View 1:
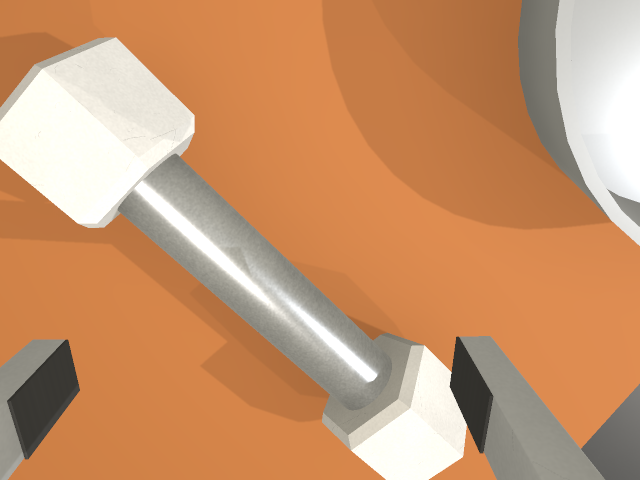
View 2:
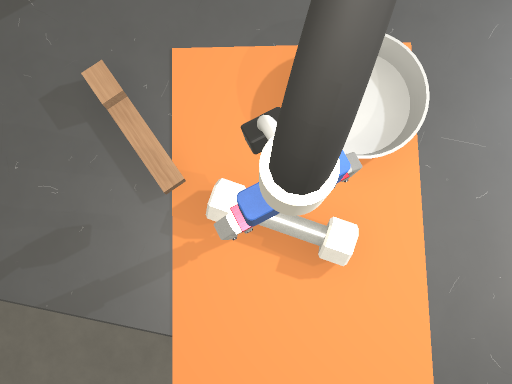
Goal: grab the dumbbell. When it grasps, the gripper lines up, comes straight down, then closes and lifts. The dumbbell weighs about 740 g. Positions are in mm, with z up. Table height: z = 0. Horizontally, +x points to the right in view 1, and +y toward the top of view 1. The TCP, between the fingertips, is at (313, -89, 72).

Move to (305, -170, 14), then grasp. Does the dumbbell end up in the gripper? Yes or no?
No

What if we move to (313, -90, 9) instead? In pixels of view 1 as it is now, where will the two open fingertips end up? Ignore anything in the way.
(168, 255) and (397, 254)

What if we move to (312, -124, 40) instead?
(146, 393) and (404, 390)

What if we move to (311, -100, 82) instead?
(48, 441) and (450, 436)

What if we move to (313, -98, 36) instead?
(143, 313) and (412, 311)

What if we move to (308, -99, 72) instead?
(61, 403) and (426, 399)

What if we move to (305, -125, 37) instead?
(128, 392) and (381, 389)

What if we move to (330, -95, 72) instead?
(157, 387) and (524, 383)
